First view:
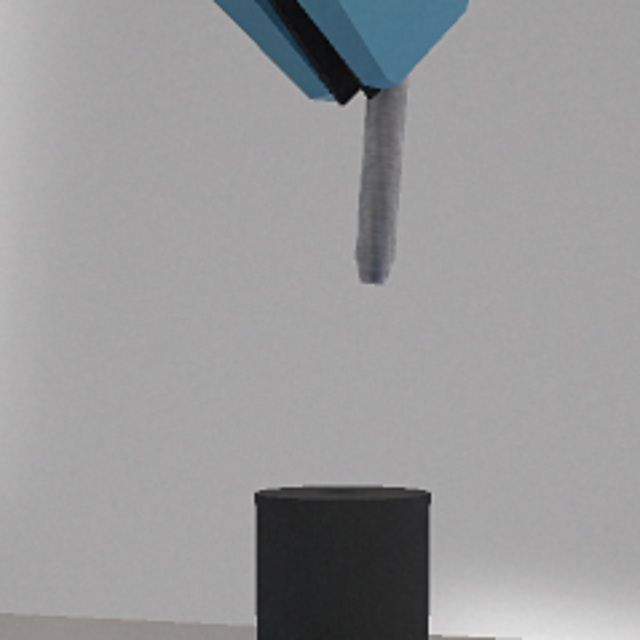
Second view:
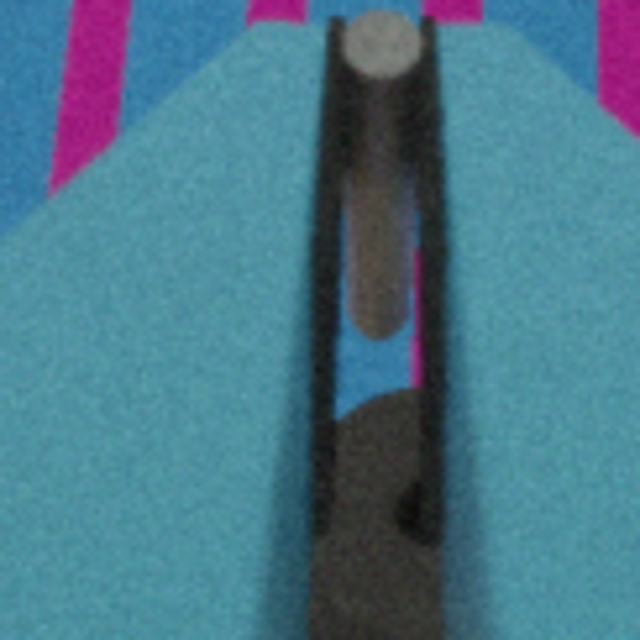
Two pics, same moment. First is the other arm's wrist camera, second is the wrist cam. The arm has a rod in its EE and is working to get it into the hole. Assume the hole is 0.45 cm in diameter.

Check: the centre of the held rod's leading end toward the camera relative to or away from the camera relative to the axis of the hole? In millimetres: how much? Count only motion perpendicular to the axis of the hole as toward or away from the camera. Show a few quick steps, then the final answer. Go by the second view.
The second view: tip at (379, 322), hole at (426, 511)
The first view: tip at (372, 283), hole at (342, 492)
Let g be the gap along the axis, d the offset away from the second view's camera, and s the offset to the right in the second view
s ≈ -2.6 mm
In the second view it looks 11.7 mm out along the axis: 0.3 g + 0.96 d + 0.02 s = 11.7
In the first view it looks 21.7 mm out along the axis: 1.0 g + 0.05 d - 0.06 s = 21.7
Solving: g = 21.3 mm, d = 5.6 mm
Answer: away, 5.6 mm

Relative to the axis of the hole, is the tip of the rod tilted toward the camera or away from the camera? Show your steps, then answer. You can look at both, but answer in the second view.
Tip at (379, 322)
30 mm back along its center line: (381, 85)
If it were straight, that would be at (366, 119)
The difference has a component of 34.2 px away from the camera
At about 16.77 px/mm, that's 34.2 / 16.77 = 2.0 mm
Its tail end leans asin(2.0 / 30) = 4° that way, so its tip points toward the camera
Answer: toward

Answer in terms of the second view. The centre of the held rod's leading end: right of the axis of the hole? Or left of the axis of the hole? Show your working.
Tip at (379, 322), hole at (426, 511)
Gap along the axis ≈ 21.4 mm
Pushed straight in, it lands at (386, 433)
Its miss has a component of 36.7 px left
Scale that way ≈ 14.32 px/mm
Offset = 36.7 / 14.32 = 2.6 mm
Answer: left

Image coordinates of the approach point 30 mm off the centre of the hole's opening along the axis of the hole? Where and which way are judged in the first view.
(342, 189)

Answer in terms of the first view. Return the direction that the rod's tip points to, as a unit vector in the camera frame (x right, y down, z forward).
[-0.07, 0.98, 0.17]

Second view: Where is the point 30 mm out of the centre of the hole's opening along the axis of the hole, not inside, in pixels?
(422, 358)

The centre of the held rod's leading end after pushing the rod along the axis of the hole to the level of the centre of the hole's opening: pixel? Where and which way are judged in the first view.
(372, 488)

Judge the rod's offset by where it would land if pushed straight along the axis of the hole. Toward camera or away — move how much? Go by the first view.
5.5 mm toward the camera.

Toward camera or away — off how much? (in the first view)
5.5 mm away from the camera.

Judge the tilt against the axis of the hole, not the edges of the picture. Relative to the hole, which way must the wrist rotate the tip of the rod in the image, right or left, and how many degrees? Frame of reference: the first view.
Right, 4 degrees

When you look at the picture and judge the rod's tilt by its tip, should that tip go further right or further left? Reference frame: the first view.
The tip should go further right.
